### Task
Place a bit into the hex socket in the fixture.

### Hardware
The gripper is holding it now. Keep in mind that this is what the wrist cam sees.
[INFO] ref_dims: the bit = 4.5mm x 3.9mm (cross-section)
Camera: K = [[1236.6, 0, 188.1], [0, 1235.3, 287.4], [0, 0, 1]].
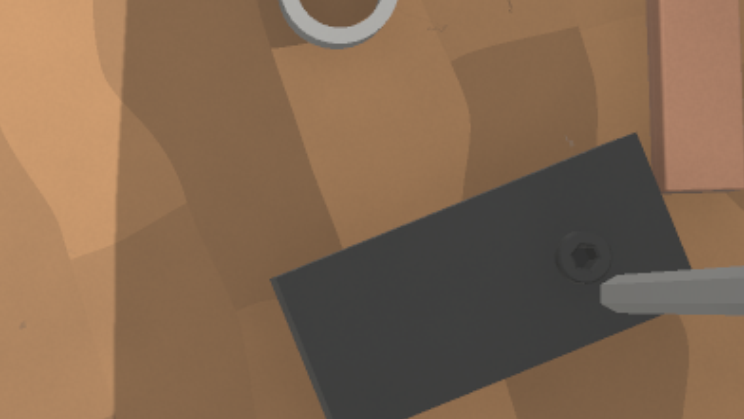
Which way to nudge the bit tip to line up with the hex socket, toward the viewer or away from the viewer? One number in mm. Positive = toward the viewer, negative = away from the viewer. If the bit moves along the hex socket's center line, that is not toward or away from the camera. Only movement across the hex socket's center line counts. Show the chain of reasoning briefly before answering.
Tip at (616, 294), hex socket at (586, 257)
Gap along the axis ≈ 82.0 mm
Pushed straight in, it lands at (457, 295)
Its miss has a component of 131.3 px toward the viewer
Scale that way ≈ 5.42 px/mm
Offset = 131.3 / 5.42 = 24.2 mm
So: -24.2
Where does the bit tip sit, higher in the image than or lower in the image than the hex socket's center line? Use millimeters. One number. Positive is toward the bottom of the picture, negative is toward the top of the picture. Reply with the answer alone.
5.6
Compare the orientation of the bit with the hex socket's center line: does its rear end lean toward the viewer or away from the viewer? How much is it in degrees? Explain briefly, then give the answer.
Tip at (616, 294)
30 mm back along its center line: (725, 291)
If it were straight, that would be at (732, 293)
The difference has a component of 6.7 px toward the viewer
At about 10.68 px/mm, that's 6.7 / 10.68 = 0.6 mm
Its rear end leans asin(0.6 / 30) = 1° that way, so its tip points away from the viewer
So: Toward, 1 deg
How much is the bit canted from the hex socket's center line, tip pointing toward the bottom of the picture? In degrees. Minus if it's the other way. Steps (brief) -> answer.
Tip at (616, 294)
30 mm back along its center line: (725, 291)
If it were straight, that would be at (732, 293)
The difference has a component of 2.4 px toward the top of the picture
At about 10.73 px/mm, that's 2.4 / 10.73 = 0.2 mm
Its rear end leans asin(0.2 / 30) = 0° that way
So: 0
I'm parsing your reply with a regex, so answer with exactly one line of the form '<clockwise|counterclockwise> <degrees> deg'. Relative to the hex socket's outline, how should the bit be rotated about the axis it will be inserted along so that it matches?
counterclockwise 21 deg
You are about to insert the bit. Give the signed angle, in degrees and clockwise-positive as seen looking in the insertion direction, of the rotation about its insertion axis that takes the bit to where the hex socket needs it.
-21°
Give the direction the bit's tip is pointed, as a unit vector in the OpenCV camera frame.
[0.01, 0.01, 1.00]
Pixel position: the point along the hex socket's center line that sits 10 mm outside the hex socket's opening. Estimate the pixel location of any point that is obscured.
(605, 255)
